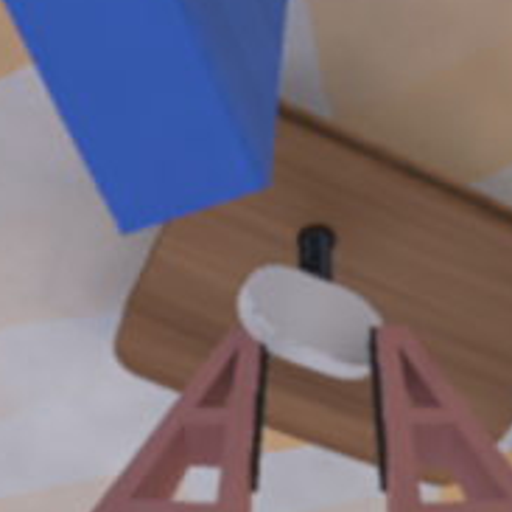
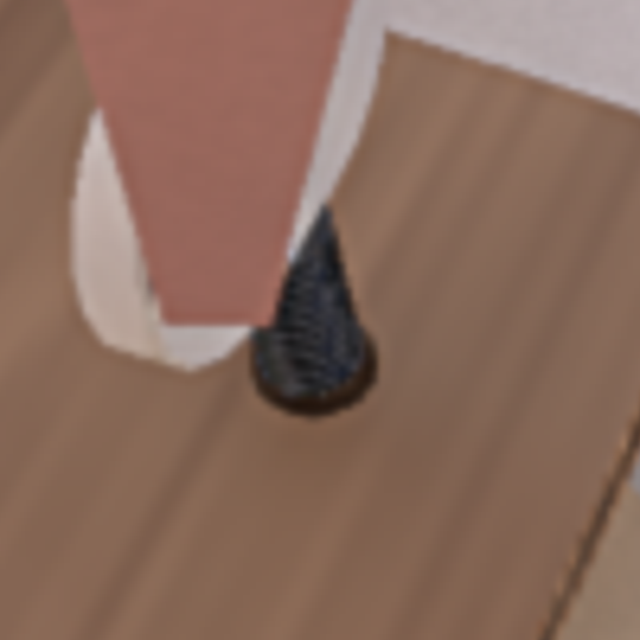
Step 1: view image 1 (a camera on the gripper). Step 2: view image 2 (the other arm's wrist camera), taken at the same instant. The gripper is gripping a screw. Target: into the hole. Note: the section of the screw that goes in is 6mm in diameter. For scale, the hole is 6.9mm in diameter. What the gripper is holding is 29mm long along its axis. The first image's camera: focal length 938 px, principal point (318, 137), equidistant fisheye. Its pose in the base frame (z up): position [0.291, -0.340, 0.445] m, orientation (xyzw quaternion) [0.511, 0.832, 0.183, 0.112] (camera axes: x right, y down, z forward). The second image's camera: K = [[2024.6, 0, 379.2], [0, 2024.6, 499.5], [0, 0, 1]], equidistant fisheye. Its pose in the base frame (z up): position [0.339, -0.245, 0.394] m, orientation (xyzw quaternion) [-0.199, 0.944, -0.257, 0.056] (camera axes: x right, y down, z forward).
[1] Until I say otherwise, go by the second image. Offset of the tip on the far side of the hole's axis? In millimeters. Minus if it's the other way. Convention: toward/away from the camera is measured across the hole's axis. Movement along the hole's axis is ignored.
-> 0.2

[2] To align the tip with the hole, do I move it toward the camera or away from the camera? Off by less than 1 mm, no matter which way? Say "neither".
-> neither

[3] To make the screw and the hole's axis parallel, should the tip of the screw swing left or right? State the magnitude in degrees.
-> 7 degrees left
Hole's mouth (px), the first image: (316, 240)
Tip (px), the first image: (315, 242)
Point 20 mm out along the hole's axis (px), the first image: (316, 305)
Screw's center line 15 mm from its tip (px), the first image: (314, 298)
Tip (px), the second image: (311, 354)
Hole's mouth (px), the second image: (314, 362)
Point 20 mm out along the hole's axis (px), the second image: (301, 124)
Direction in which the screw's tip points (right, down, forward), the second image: [0.13, 0.50, 0.86]
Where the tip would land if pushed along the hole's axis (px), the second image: (311, 359)
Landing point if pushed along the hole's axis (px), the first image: (315, 241)
